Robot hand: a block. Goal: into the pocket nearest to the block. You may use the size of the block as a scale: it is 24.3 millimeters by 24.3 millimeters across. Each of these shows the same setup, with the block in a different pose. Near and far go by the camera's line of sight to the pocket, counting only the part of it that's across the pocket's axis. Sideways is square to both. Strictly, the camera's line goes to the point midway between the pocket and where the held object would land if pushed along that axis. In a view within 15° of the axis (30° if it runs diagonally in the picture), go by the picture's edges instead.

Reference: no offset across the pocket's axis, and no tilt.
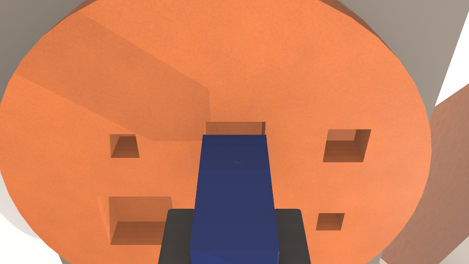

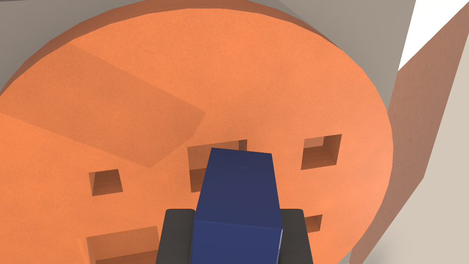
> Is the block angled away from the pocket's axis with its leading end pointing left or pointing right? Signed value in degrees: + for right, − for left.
10
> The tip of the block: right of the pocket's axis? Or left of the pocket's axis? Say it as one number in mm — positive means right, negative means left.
7
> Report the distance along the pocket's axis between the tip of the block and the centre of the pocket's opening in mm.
9 mm

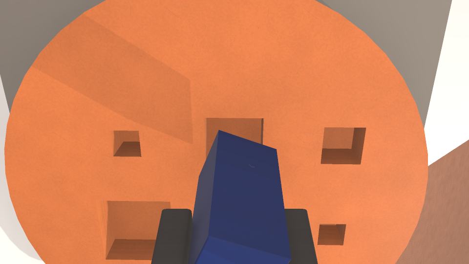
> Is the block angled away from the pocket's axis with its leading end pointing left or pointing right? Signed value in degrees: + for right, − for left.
-1
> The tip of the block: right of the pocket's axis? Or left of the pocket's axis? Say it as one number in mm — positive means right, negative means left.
2
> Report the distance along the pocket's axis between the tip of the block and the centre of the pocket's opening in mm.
12 mm

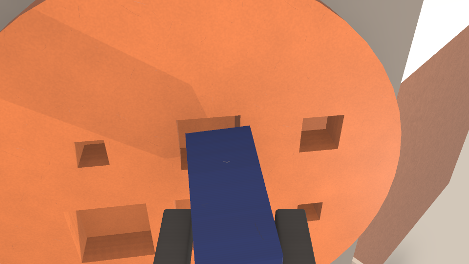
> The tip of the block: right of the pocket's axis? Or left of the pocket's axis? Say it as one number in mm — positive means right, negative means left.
3
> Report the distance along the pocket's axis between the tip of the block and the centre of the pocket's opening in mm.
6 mm

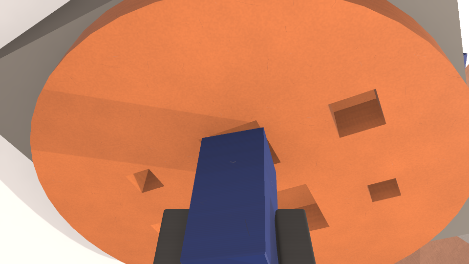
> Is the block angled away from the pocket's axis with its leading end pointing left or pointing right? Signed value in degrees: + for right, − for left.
0
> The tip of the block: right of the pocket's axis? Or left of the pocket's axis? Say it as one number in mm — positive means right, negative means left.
0
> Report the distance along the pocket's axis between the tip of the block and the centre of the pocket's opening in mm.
2 mm

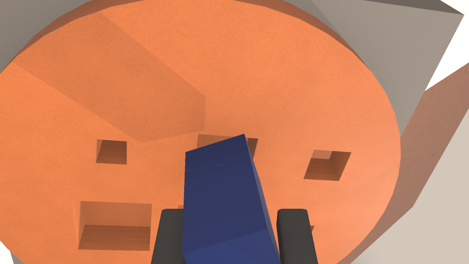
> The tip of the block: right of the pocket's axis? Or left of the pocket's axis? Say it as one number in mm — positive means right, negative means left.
0
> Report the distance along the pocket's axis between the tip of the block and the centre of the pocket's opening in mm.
8 mm

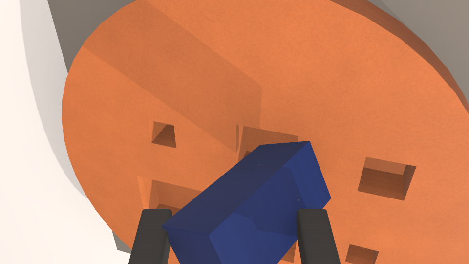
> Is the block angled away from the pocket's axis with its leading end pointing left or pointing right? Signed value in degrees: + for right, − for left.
20
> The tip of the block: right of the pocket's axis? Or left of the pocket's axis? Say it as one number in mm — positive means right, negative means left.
13
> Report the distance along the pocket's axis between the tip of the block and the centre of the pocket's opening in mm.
6 mm

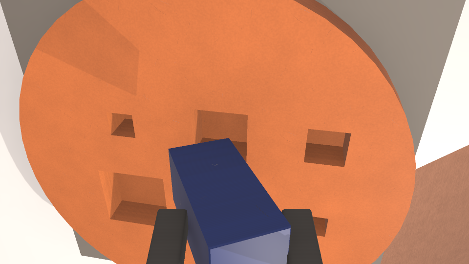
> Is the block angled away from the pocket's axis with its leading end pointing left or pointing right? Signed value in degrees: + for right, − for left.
-27
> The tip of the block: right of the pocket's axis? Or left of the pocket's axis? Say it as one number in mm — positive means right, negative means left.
-2
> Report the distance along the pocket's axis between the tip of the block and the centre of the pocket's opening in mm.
22 mm
